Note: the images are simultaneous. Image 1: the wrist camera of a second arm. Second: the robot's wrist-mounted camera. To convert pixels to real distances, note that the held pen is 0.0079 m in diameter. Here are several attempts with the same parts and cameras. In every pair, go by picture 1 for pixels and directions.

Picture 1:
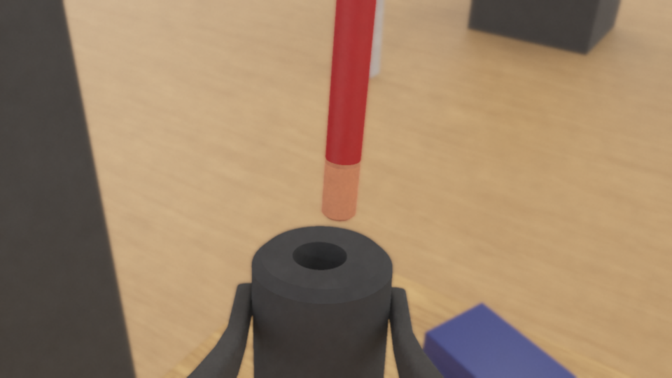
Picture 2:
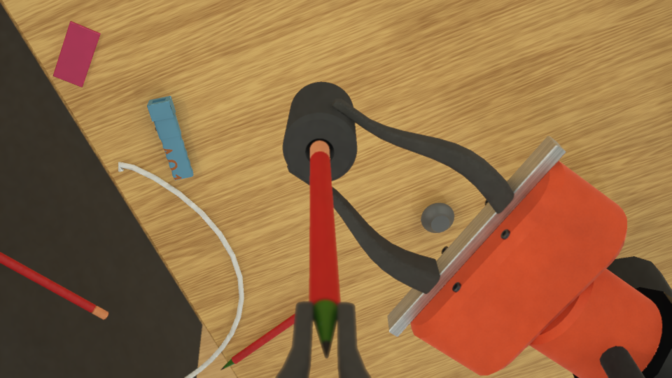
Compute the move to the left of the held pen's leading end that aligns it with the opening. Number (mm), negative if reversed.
3.8

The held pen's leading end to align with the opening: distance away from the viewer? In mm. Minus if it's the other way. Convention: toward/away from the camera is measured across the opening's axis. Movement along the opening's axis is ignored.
-2.6

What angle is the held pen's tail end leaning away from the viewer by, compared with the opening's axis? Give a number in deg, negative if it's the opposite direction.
-1
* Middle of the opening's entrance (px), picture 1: x=319, y=255
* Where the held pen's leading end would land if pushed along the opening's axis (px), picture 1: x=336, y=250
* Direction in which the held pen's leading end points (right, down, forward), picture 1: [-0.07, 0.90, 0.43]

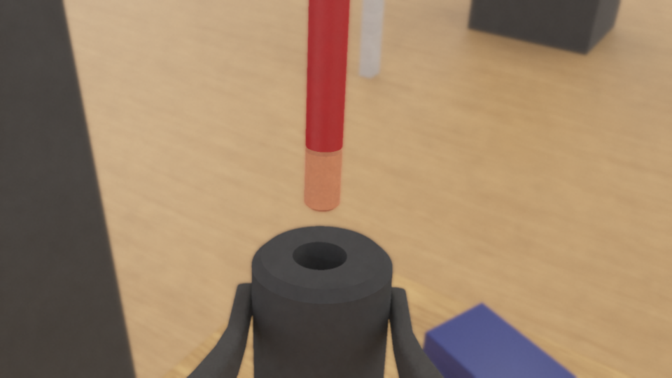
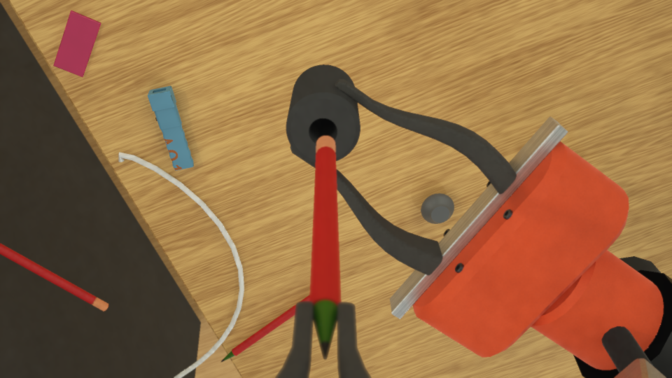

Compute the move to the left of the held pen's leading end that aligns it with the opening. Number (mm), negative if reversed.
0.1

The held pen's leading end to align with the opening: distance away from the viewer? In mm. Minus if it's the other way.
1.5

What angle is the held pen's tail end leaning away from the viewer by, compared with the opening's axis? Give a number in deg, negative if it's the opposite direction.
0
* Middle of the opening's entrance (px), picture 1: x=319, y=255
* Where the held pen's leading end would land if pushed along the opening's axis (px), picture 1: x=320, y=258
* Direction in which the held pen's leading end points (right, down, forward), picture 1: [-0.04, 0.90, 0.43]

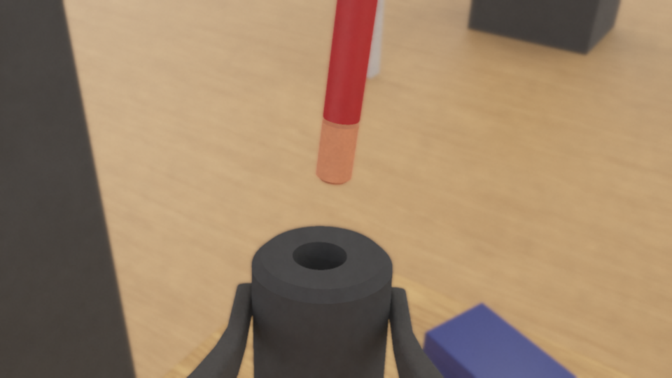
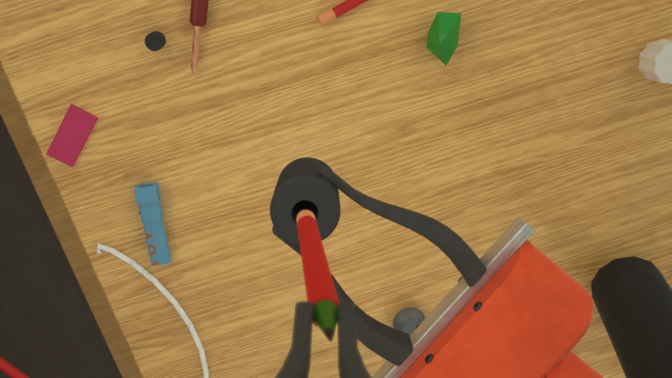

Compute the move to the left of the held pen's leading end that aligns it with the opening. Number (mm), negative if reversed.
2.4

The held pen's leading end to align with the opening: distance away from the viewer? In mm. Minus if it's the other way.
-1.0

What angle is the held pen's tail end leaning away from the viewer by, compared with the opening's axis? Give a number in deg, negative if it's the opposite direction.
0
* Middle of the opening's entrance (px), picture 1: x=319, y=255
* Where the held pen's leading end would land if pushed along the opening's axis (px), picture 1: x=330, y=253
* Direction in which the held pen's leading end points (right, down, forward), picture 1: [-0.12, 0.90, 0.42]
